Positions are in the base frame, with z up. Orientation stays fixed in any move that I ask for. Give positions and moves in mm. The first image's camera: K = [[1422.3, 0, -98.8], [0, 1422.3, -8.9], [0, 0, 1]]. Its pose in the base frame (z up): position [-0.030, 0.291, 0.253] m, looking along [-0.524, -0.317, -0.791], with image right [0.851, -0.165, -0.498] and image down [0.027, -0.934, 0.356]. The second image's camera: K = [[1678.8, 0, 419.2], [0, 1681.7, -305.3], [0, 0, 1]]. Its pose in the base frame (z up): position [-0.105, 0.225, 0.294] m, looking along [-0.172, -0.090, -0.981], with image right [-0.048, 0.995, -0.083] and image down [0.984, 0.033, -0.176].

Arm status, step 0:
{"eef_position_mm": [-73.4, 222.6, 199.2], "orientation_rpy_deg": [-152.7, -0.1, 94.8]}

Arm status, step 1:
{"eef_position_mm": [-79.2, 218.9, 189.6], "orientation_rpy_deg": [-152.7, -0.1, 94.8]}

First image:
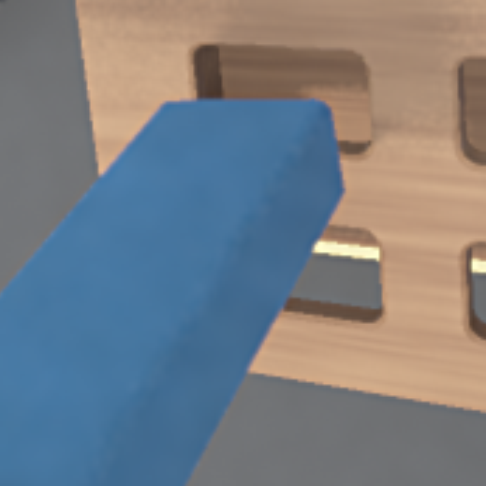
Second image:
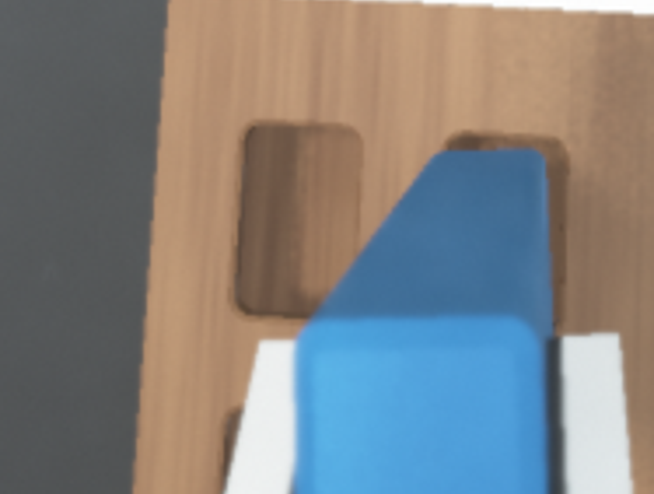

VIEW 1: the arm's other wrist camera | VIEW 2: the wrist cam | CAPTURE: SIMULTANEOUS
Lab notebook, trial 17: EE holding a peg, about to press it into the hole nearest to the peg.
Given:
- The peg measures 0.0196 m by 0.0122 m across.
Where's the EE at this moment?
[-79.2, 218.9, 189.6]
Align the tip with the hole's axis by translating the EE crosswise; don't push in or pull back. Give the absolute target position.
[-79.2, 219.7, 189.6]
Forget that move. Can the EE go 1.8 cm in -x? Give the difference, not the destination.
[-18.0, 0.0, 0.0]
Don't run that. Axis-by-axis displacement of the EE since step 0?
[-5.8, -3.7, -9.6]
